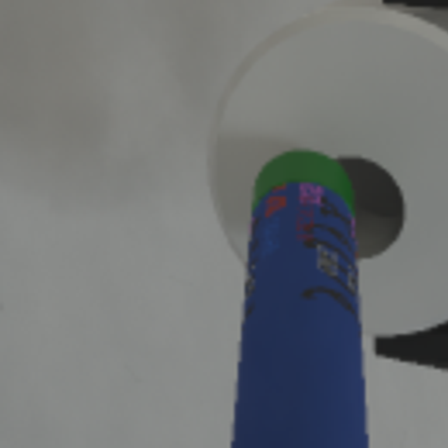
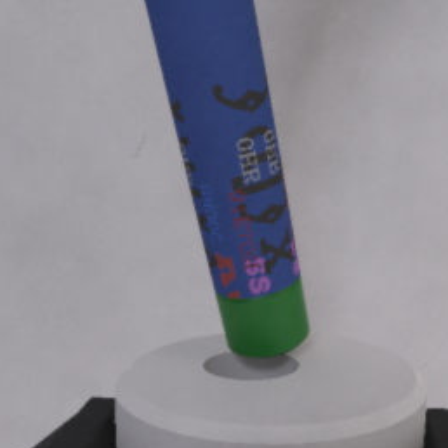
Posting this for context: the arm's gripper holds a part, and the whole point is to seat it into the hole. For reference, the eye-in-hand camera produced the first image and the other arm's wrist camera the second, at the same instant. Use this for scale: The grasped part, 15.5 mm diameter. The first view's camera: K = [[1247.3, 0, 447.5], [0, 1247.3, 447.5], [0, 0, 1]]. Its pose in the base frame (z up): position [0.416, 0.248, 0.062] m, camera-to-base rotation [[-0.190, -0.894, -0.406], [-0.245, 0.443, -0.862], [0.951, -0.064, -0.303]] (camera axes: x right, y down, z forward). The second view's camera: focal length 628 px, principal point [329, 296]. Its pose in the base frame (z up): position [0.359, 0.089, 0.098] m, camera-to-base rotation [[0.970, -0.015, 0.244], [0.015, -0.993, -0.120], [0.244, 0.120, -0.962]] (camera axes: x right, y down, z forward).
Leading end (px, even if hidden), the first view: [303, 193]
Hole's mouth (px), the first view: [353, 208]
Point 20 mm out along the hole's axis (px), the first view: [322, 245]
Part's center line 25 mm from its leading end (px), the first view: [302, 270]
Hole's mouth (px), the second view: [251, 364]
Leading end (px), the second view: [269, 339]
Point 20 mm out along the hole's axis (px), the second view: [252, 250]
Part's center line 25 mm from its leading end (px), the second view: [243, 211]
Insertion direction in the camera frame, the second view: [-0.04, 0.98, 0.21]
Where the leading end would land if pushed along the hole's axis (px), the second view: [269, 352]
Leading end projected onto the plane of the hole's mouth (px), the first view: [307, 189]

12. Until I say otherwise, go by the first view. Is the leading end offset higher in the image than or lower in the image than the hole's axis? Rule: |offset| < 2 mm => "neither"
Higher

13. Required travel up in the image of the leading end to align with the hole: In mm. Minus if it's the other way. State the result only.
-2.8

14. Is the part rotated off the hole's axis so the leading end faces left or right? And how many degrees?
14° left

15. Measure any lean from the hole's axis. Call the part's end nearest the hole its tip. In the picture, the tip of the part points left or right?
left

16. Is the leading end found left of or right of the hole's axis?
Left

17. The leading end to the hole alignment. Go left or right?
Right

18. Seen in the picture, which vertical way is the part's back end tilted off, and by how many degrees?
Down, 10°

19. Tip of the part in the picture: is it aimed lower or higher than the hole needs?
higher

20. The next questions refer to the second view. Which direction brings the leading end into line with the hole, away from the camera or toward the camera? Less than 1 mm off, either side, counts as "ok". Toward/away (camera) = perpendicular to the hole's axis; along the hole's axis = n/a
Toward

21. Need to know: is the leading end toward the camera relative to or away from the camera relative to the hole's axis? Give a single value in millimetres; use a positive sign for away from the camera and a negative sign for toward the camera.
7.2
